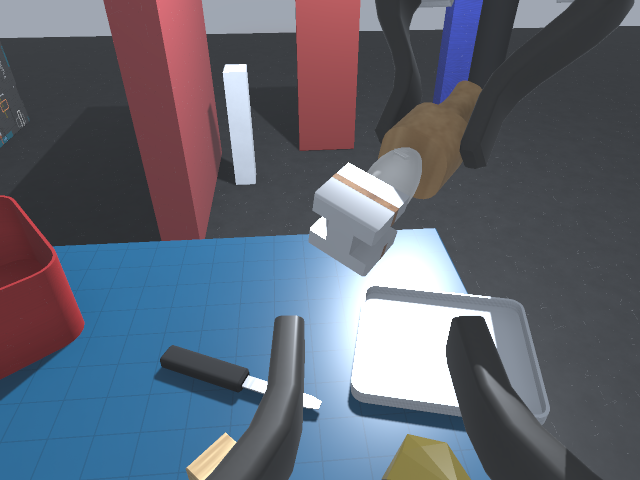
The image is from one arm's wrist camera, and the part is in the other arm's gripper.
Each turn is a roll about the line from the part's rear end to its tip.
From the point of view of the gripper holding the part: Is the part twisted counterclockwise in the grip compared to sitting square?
Yes
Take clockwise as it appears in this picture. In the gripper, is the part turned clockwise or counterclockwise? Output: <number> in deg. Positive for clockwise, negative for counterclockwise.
20.2
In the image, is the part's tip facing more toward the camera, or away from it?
Toward
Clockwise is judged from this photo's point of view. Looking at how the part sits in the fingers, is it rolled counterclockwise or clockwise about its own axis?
Clockwise
